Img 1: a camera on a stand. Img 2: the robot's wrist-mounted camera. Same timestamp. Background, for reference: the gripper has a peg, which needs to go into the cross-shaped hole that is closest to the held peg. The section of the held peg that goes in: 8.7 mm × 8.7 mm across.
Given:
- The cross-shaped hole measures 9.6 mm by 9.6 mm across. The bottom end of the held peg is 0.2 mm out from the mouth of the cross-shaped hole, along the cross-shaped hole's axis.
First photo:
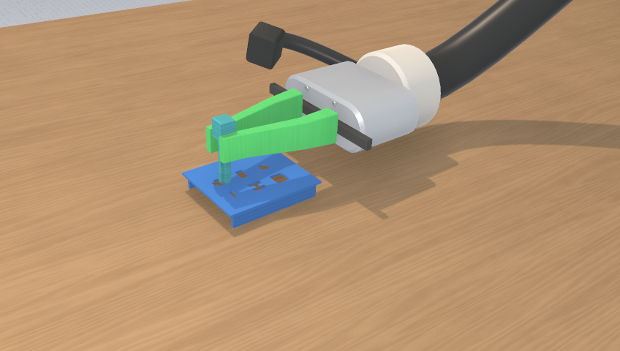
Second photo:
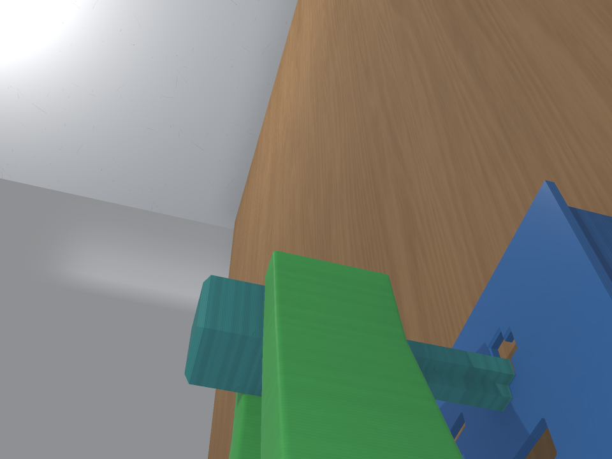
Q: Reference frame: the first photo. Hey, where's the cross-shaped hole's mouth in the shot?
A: (218, 181)

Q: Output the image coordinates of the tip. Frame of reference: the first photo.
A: (225, 180)

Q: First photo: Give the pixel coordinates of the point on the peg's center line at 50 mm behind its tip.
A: (223, 121)

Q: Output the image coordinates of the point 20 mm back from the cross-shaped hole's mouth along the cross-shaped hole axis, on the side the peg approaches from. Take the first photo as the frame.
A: (217, 158)

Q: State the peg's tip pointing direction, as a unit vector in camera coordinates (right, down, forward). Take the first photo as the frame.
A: [-0.05, 0.85, 0.52]

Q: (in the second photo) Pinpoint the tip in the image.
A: (501, 384)

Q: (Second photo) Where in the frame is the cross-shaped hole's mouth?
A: (500, 358)

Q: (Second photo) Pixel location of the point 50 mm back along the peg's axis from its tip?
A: (210, 330)

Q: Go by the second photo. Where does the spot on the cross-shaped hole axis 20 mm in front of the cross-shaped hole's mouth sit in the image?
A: (391, 336)

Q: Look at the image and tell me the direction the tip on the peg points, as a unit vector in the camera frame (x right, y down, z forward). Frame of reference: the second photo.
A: [0.96, 0.21, 0.17]

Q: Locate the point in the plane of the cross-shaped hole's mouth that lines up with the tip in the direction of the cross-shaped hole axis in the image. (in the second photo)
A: (502, 385)

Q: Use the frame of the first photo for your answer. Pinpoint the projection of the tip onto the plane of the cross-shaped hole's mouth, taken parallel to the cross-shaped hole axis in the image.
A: (225, 181)

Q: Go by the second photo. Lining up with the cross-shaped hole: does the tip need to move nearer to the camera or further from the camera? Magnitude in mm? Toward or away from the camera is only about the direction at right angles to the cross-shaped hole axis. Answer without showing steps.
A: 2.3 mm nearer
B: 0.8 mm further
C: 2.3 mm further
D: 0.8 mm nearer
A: C

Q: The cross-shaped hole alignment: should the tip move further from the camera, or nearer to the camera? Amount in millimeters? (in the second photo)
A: Further, 2.3 mm

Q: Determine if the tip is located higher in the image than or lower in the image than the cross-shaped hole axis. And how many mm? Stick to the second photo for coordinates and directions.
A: Lower, 4.3 mm

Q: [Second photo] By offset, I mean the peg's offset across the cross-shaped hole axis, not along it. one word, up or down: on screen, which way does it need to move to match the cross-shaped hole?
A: up

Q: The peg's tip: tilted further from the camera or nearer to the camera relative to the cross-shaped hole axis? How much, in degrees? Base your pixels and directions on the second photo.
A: 0°
